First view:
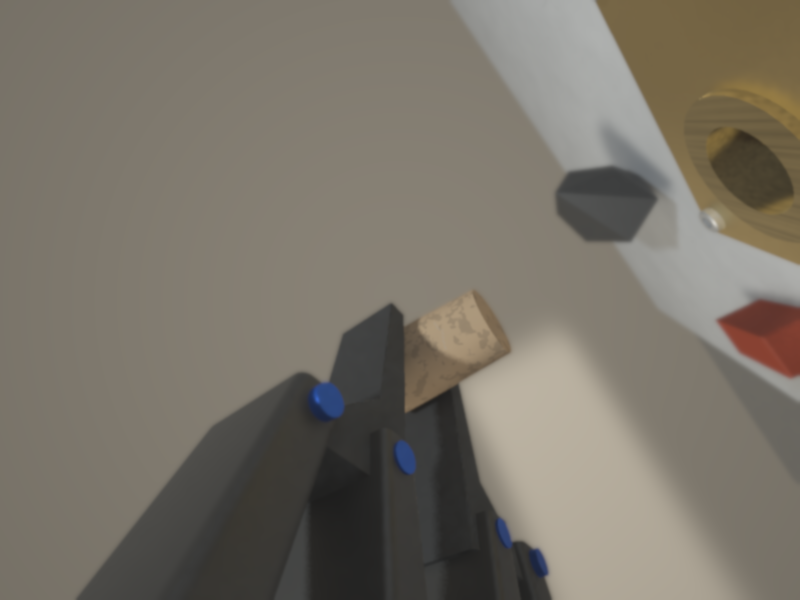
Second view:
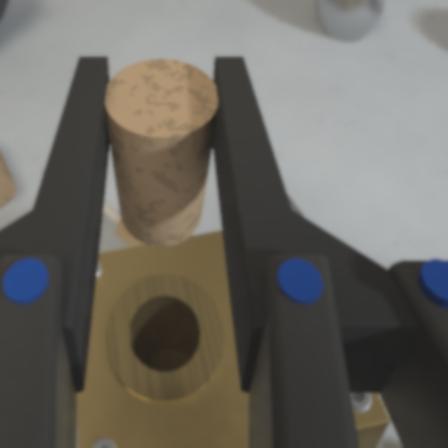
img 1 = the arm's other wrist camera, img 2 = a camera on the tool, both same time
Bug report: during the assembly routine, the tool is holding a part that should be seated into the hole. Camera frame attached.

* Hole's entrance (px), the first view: (745, 171)
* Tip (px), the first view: (492, 320)
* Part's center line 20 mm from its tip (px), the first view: (419, 360)
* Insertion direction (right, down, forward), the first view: [0.77, -0.53, -0.36]
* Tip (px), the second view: (161, 208)
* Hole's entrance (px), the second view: (164, 331)
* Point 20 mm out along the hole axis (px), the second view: (162, 289)
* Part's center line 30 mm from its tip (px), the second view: (161, 97)
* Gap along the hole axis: 51 mm
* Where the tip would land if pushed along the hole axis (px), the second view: (167, 334)
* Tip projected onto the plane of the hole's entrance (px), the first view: (747, 168)
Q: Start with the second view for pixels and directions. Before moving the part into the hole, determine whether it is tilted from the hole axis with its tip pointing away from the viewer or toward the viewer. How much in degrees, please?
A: 0°
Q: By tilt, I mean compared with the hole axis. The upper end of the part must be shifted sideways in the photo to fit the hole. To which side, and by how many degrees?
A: Left, 2°
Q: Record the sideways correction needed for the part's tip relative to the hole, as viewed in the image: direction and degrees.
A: Right, 2°
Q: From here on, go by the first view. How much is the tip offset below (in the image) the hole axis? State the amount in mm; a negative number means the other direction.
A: 0
